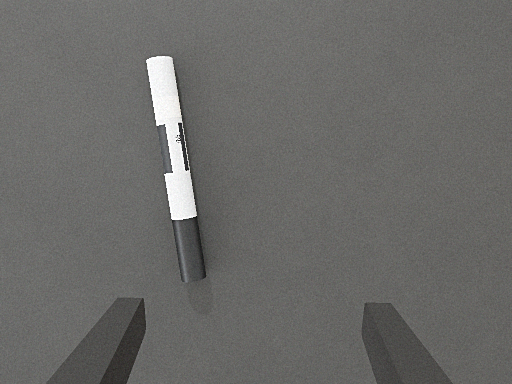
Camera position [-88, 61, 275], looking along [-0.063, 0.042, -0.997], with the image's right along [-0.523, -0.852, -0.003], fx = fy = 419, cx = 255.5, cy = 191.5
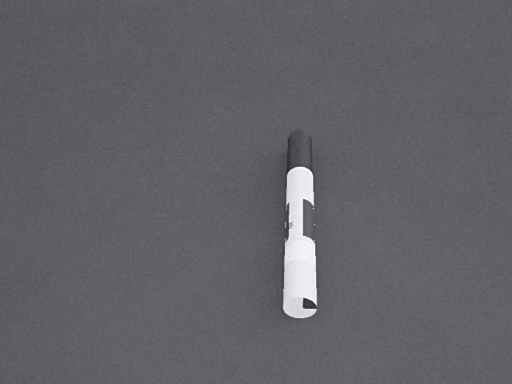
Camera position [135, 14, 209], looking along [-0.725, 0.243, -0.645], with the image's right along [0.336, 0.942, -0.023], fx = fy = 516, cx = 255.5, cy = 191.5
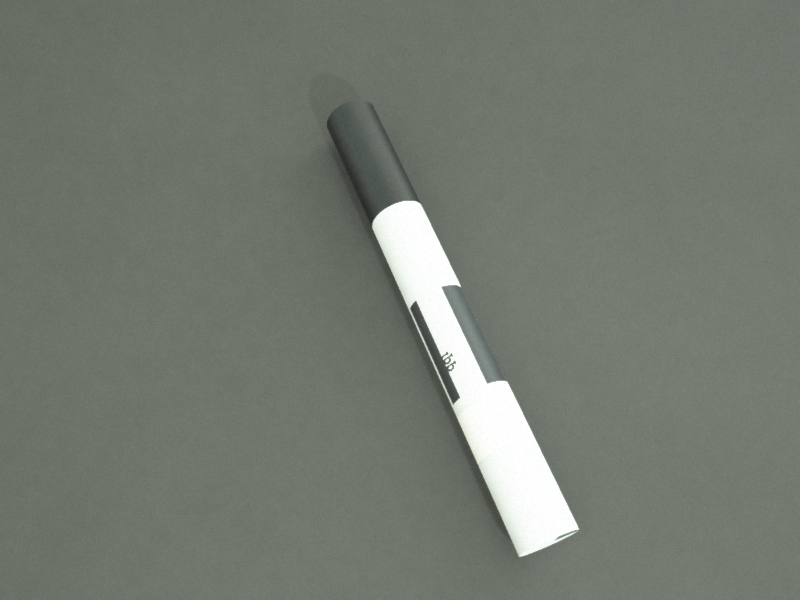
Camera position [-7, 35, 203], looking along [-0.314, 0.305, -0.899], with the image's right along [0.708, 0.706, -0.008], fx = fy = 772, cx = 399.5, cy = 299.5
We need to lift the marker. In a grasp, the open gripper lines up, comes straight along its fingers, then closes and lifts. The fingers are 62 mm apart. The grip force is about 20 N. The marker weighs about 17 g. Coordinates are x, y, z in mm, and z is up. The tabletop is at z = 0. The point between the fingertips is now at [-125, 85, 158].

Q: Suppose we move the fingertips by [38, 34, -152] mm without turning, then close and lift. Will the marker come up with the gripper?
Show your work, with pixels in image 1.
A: Open fingertips: [130, 204] and [227, 206]
Their height above the table: 6 mm
Way in: clear.
The fingers overlap it by 12 mm from their tips.
Width at the pads: 17 mm
Once gripped, the pads press on it head-on.
Weight: about 17 g
Center of mass: [177, 171]
The pads can hold that.
Answer: Yes
